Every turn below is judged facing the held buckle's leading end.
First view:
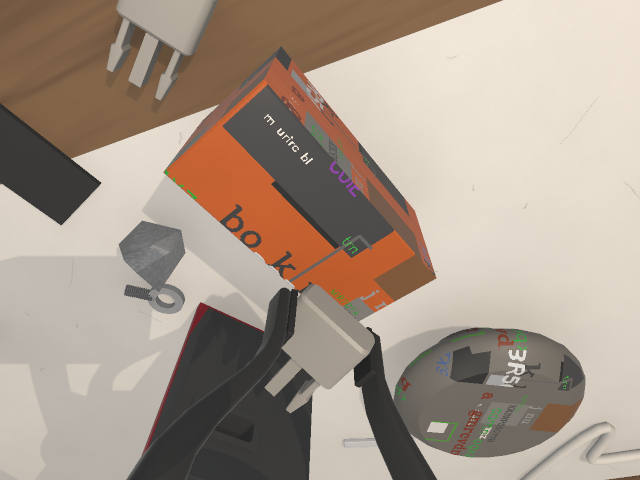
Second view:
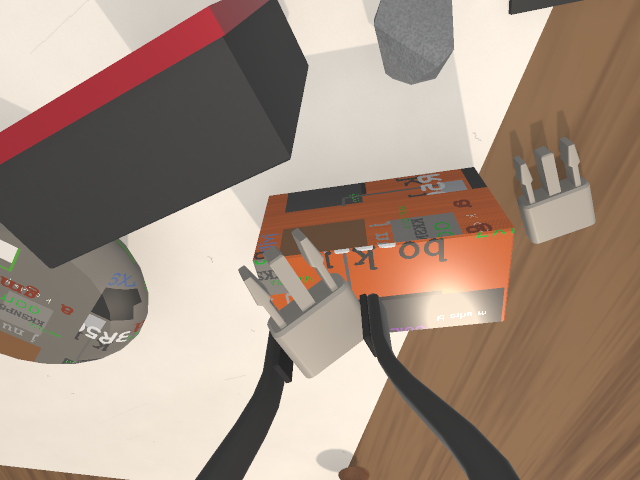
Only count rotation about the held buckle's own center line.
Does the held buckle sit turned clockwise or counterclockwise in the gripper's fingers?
counterclockwise
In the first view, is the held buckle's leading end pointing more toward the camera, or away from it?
away
